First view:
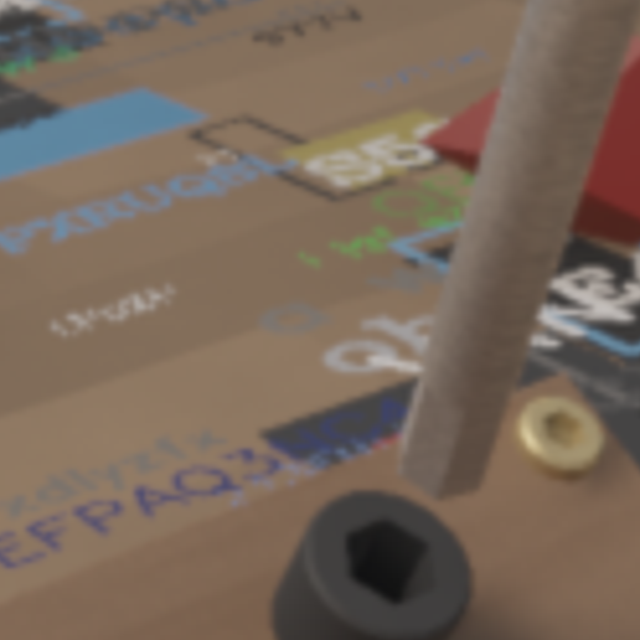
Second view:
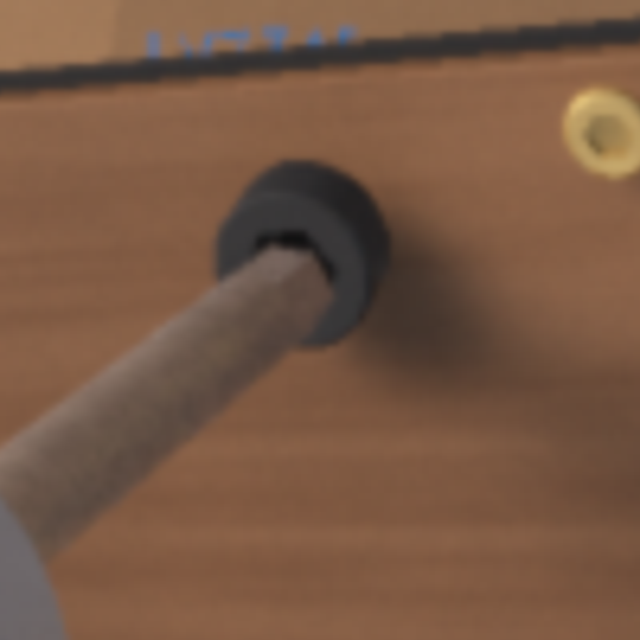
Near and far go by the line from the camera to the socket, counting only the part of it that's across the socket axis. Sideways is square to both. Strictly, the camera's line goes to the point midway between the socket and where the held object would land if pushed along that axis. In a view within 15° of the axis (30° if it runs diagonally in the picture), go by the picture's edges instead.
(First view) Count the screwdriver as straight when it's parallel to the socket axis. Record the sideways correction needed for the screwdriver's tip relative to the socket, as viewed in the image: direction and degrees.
Left, 7°
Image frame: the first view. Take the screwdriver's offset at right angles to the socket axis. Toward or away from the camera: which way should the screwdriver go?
Toward the camera
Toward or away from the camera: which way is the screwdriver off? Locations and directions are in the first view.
Away from the camera
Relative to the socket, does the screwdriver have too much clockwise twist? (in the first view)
Yes.
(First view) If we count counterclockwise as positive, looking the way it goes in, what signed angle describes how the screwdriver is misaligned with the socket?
-12°
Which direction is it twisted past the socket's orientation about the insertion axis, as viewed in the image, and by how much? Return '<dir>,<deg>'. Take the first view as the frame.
clockwise,12
